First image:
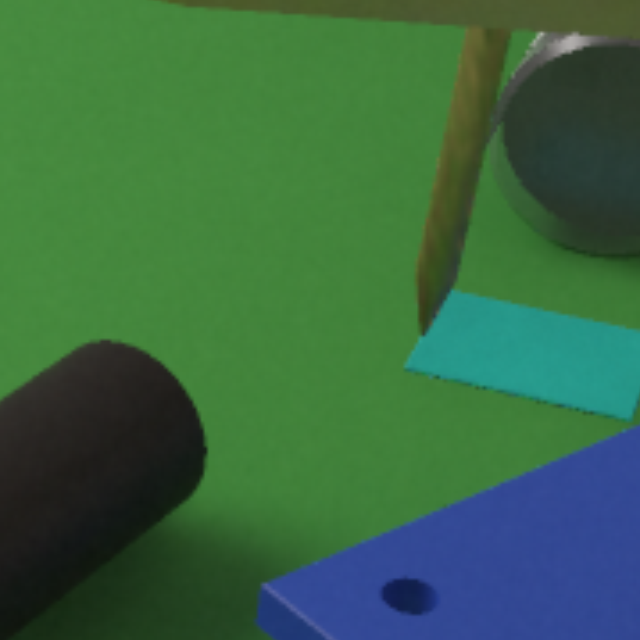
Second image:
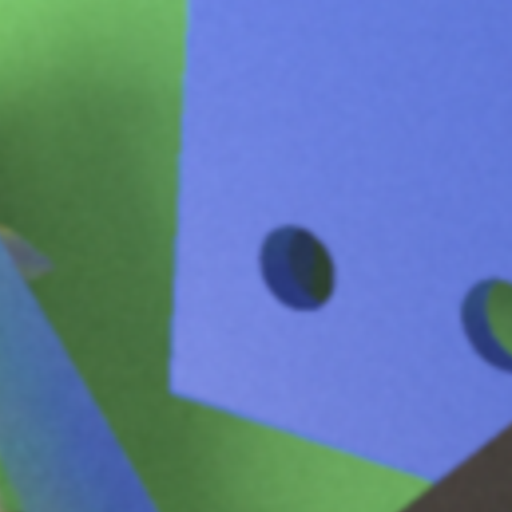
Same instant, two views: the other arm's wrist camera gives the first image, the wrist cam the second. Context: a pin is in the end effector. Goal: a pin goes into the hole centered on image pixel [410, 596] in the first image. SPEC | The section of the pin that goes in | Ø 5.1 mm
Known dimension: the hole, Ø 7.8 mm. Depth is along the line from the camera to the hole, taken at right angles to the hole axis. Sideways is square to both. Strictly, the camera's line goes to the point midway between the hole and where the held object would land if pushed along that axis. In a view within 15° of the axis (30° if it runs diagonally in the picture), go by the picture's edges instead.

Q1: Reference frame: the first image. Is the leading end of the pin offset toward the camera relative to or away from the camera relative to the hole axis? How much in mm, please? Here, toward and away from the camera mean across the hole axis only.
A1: 5.1 mm away
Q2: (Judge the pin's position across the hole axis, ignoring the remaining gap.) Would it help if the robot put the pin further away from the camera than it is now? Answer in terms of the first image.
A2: No
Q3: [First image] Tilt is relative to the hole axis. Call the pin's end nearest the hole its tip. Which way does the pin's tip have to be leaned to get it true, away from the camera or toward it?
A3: Away
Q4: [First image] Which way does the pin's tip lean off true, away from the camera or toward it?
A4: Toward
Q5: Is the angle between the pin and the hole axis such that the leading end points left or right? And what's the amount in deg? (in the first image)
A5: 2 deg left
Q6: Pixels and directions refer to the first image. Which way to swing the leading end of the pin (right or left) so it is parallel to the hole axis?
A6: right
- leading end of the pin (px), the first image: (423, 334)
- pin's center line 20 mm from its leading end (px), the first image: (456, 181)
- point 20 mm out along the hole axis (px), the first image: (434, 474)
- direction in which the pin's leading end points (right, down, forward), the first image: [-0.05, 0.84, 0.55]
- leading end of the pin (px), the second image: (50, 266)
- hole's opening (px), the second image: (297, 268)
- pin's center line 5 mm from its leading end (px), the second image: (18, 262)
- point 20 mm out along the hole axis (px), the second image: (208, 283)
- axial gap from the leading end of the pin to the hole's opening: 37.0 mm
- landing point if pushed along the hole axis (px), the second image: (231, 241)
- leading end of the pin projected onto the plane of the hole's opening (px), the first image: (380, 567)
